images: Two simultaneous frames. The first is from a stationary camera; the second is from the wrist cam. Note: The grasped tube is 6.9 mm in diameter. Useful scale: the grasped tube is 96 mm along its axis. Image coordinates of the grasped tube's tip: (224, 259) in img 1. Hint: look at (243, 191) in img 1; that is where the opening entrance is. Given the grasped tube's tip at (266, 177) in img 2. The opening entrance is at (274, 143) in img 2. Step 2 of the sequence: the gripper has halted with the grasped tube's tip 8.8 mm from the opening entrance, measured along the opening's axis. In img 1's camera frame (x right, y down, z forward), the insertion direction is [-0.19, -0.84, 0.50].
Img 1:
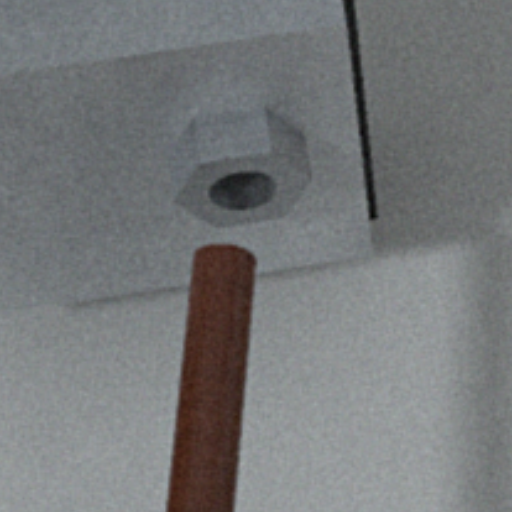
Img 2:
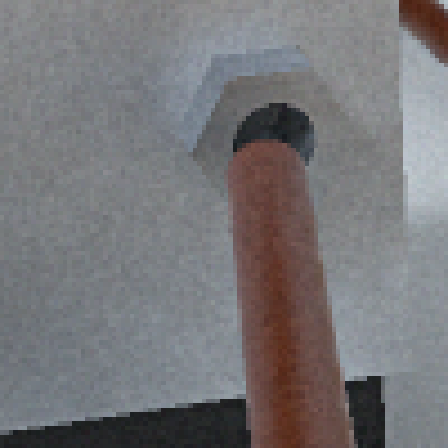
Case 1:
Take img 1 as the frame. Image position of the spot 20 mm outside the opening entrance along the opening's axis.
(265, 347)
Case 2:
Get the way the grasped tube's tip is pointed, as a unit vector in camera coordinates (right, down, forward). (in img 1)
[0.00, -0.86, 0.51]
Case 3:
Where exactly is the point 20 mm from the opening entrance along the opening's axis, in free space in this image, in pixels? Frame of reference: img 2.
(336, 227)
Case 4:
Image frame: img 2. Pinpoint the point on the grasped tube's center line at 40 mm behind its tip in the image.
(297, 400)
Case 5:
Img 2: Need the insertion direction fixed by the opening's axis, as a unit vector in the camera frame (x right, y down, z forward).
[-0.19, -0.27, 0.95]
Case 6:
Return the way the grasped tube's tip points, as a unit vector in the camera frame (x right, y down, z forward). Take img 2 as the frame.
[0.01, -0.29, 0.96]
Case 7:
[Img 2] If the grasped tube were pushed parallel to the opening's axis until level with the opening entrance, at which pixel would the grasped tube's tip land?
(242, 142)
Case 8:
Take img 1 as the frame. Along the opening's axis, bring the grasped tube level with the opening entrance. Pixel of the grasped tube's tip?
(216, 192)
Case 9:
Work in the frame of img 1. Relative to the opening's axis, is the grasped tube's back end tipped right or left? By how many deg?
left, 11°
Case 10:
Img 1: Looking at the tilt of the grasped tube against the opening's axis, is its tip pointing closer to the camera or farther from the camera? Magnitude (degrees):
closer, 1°
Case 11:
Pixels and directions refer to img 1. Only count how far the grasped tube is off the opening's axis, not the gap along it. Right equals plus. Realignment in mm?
3.0 mm
